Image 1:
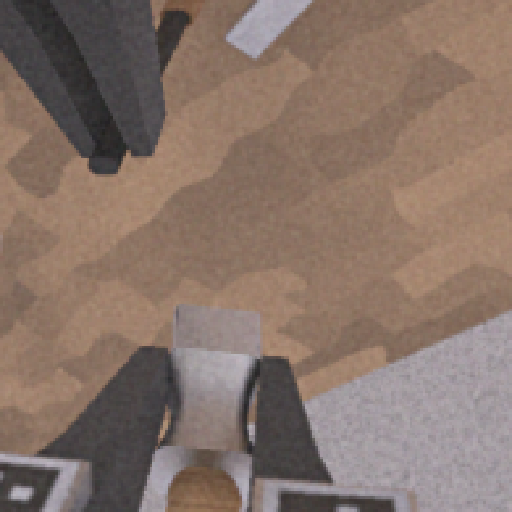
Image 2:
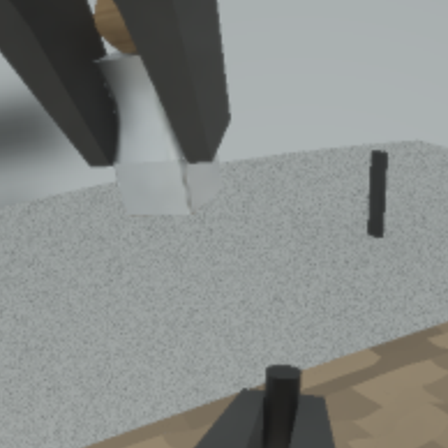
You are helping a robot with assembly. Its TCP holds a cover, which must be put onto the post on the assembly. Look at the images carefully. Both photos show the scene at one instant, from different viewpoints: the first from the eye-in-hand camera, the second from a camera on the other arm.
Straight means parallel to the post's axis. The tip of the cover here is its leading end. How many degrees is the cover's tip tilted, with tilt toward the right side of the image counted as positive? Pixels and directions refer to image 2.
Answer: 11.1°
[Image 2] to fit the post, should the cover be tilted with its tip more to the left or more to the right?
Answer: left
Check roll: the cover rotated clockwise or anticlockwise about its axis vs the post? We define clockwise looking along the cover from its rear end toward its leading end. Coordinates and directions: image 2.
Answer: clockwise
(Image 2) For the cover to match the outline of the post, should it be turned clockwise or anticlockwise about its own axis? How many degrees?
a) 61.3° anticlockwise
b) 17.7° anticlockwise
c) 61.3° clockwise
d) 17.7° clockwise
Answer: b
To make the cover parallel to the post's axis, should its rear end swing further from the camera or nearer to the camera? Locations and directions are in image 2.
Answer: further
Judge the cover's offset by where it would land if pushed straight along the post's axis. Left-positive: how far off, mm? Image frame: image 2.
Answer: 22.0 mm
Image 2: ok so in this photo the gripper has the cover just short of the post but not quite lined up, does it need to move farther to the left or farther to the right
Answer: farther to the right
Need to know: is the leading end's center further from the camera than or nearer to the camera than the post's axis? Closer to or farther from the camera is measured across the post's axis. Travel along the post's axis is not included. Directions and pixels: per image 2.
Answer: further
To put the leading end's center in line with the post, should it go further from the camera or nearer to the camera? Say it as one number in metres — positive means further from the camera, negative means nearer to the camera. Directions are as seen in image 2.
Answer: -0.0238
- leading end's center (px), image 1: (214, 333)
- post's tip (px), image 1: (103, 166)
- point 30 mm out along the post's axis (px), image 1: (52, 277)
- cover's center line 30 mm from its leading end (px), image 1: (205, 465)
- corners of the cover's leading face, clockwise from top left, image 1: (175, 301), (262, 311), (251, 362), (170, 353)
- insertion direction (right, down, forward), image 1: [0.20, -0.83, 0.52]
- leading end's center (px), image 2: (175, 201)
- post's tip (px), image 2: (283, 371)
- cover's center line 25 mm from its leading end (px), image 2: (150, 83)
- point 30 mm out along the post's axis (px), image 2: (294, 219)
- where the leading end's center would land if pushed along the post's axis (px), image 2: (176, 314)
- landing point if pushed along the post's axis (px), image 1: (240, 235)
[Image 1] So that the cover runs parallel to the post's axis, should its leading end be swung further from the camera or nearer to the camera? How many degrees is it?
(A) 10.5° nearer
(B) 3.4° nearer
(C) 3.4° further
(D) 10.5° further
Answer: A
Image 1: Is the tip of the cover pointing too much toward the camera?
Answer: No
